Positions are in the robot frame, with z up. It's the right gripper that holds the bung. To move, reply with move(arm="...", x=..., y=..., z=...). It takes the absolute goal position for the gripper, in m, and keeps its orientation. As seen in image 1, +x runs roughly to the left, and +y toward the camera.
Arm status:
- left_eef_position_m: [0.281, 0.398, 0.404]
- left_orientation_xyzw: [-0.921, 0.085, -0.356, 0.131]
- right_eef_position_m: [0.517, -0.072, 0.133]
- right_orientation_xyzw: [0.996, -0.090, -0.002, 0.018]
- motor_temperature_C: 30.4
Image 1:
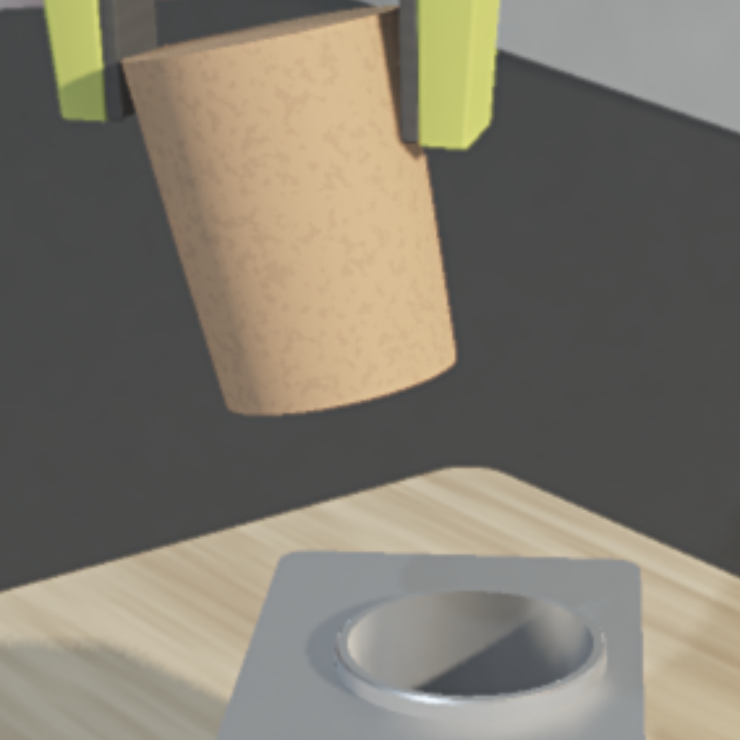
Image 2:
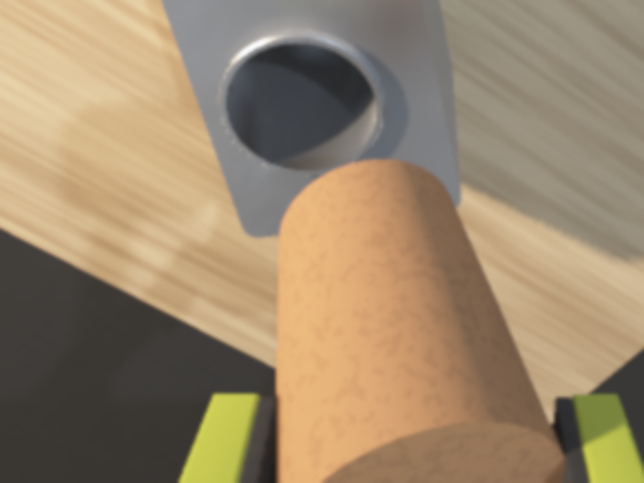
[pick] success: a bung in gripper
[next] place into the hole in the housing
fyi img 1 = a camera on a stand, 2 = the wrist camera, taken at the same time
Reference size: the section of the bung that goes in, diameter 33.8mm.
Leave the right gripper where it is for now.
move(arm="right", x=0.517, y=-0.072, z=0.133)
